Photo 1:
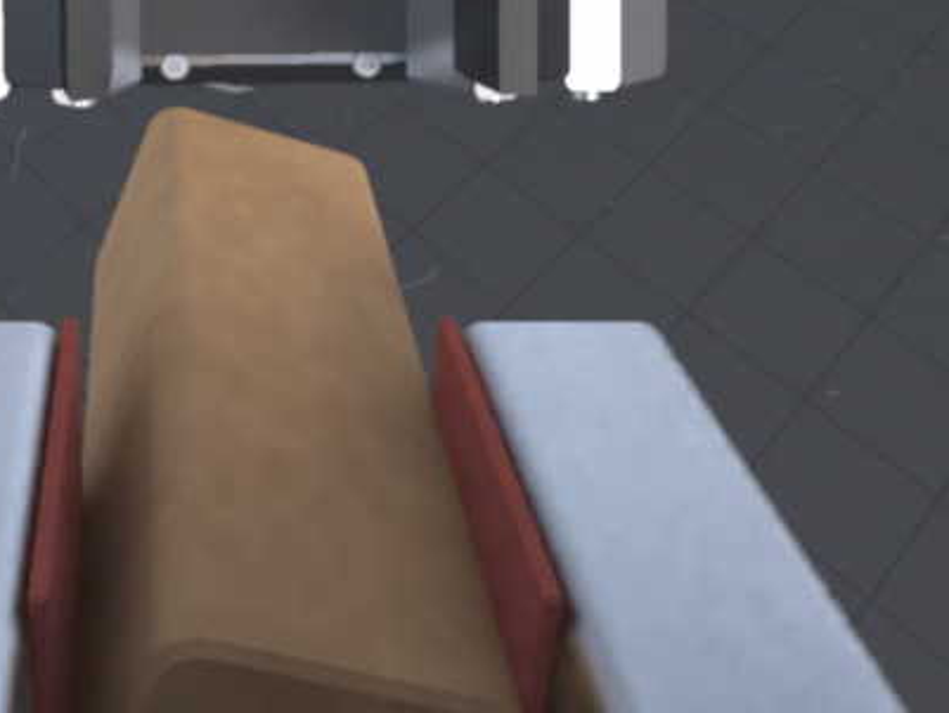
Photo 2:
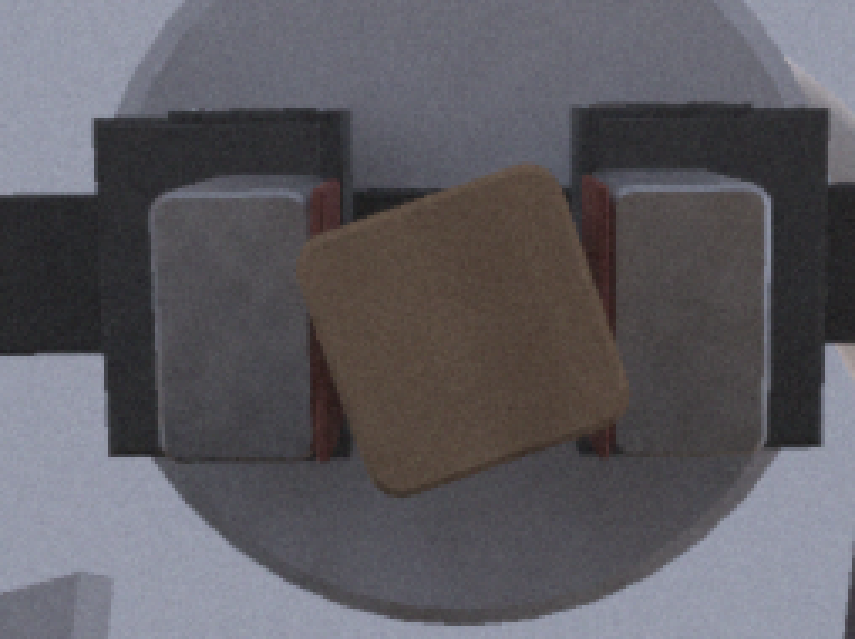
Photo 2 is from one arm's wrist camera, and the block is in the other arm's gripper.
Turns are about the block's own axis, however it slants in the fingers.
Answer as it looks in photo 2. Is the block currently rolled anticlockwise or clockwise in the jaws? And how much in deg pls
19° anticlockwise
